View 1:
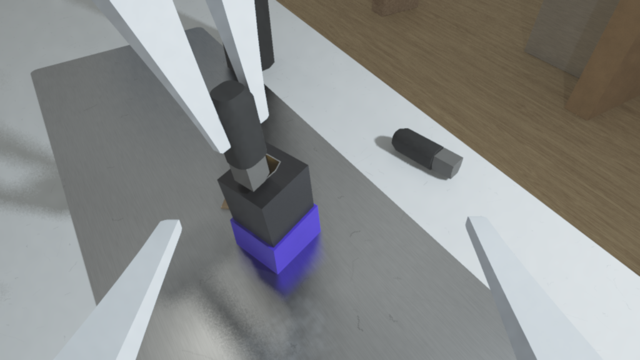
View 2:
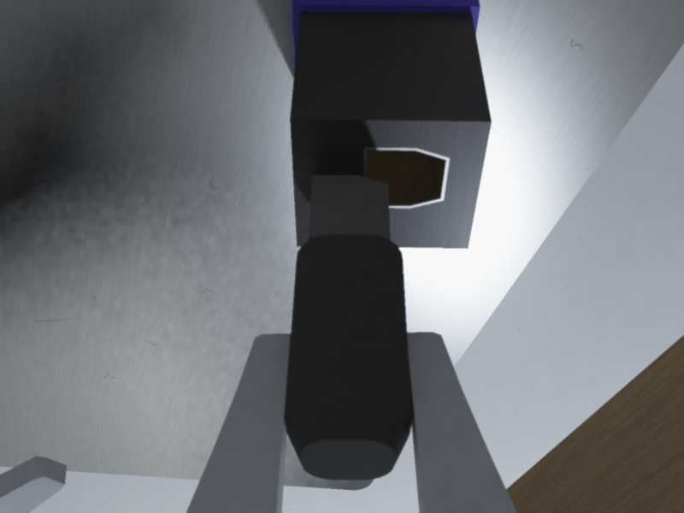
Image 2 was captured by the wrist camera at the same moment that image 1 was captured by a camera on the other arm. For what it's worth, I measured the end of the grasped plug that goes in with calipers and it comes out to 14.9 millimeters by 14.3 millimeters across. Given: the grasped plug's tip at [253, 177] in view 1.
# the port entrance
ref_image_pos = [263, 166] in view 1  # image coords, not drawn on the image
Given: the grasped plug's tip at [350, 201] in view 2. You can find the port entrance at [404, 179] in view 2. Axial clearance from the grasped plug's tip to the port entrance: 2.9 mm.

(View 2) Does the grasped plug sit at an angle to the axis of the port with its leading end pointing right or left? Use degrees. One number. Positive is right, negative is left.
0

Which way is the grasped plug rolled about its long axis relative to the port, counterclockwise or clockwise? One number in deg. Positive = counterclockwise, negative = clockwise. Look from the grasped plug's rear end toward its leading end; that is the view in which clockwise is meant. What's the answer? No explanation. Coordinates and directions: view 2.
1

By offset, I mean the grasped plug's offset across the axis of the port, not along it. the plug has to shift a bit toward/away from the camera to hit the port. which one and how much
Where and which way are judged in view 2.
toward, 3 mm

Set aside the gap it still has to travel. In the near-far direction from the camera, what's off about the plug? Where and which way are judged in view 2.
It's too far from the camera.
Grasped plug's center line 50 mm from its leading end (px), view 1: [231, 103]
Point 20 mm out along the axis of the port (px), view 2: [409, 252]
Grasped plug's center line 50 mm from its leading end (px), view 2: [348, 419]
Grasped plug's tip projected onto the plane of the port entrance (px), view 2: [350, 191]
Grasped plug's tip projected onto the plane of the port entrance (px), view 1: [254, 180]
